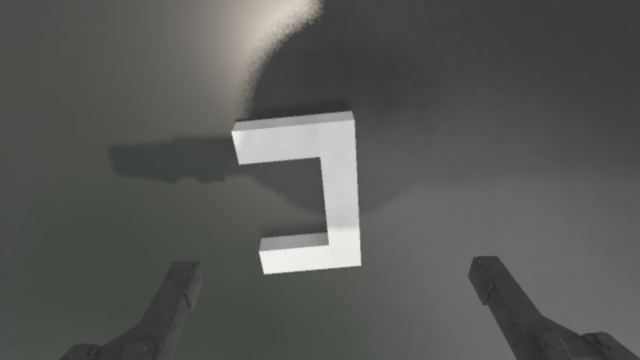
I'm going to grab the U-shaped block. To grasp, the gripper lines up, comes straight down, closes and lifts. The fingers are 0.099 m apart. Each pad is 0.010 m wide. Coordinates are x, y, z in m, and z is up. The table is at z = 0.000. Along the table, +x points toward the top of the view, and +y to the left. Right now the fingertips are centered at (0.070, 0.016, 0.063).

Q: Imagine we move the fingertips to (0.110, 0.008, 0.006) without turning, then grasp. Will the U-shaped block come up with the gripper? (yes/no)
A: no

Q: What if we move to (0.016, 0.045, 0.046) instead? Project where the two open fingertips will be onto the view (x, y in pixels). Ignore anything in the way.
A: (169, 327) and (375, 323)

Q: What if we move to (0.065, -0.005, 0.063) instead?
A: (261, 279) and (523, 274)
